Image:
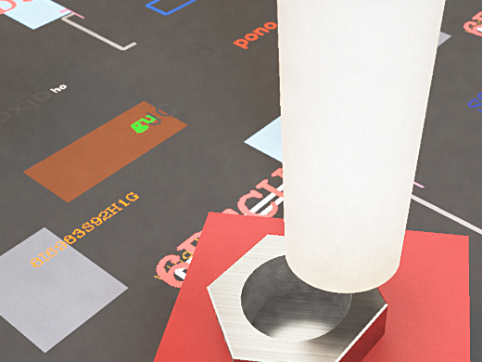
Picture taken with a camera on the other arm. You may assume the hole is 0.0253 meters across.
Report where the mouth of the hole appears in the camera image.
(296, 294)

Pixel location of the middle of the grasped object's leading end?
(343, 252)

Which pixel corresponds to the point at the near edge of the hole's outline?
(297, 341)

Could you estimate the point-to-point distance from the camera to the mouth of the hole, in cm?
12.6 cm

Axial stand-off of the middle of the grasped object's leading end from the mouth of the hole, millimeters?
9.9 mm

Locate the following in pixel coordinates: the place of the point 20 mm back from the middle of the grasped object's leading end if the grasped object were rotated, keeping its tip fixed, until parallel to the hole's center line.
(343, 180)

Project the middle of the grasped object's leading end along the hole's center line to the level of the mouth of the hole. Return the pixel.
(342, 281)

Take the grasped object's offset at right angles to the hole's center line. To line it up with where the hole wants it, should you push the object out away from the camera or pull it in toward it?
Pull in

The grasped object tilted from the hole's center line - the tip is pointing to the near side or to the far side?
near side

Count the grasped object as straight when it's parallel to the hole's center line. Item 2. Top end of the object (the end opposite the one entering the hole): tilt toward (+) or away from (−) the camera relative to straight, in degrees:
-7°

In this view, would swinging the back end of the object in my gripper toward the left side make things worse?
No

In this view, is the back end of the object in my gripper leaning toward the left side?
No

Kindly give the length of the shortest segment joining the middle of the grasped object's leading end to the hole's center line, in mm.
11.4
